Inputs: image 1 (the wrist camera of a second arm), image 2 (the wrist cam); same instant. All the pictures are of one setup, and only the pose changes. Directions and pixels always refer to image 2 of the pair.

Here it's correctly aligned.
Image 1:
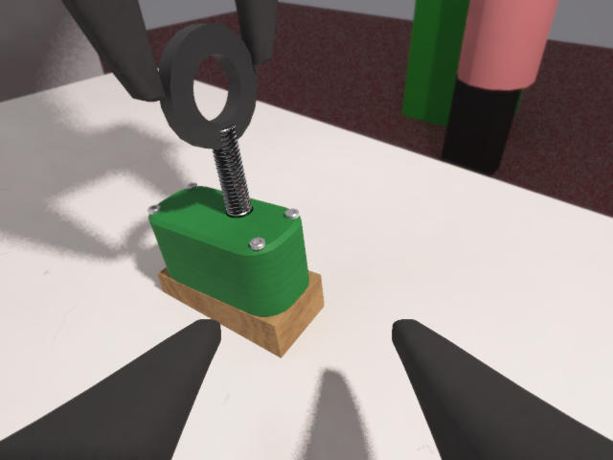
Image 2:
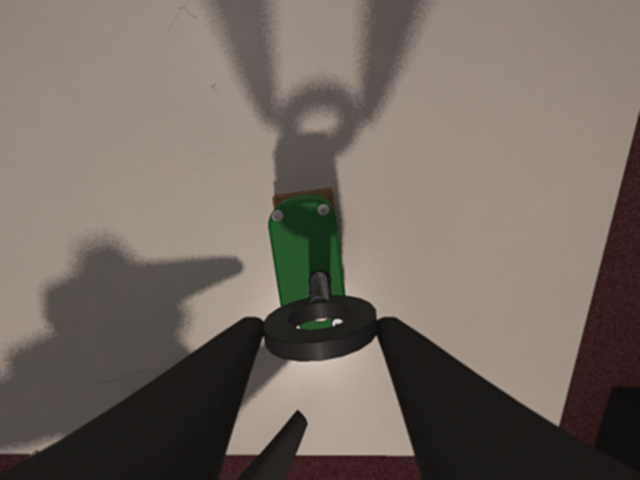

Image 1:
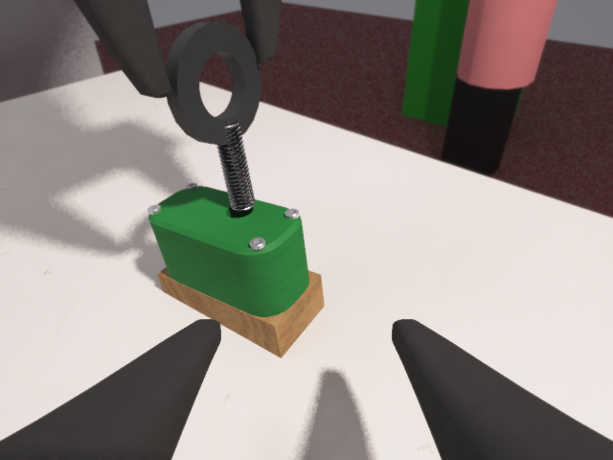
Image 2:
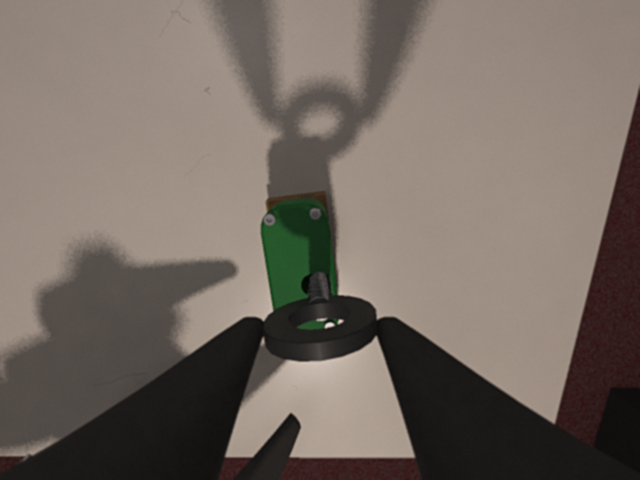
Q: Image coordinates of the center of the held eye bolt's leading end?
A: (320, 281)
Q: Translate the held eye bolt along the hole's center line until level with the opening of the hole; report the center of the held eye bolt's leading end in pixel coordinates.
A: (320, 281)
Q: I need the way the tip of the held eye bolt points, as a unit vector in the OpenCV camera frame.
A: [0.00, -0.19, 0.98]
